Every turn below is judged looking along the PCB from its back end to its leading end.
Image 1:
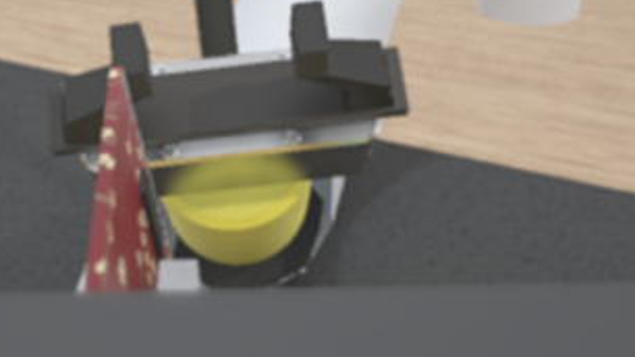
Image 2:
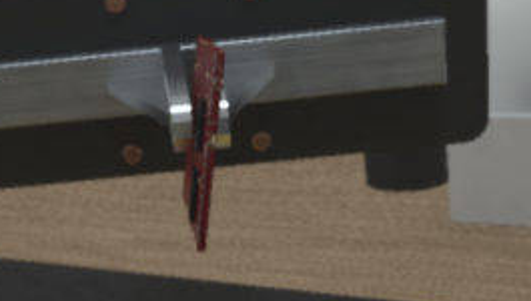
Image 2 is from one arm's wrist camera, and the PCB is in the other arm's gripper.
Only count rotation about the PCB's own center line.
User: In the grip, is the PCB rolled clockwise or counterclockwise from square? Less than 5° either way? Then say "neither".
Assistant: counterclockwise
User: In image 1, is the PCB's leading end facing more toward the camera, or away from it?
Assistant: away
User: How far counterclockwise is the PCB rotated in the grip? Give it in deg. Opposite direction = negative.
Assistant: 11.1
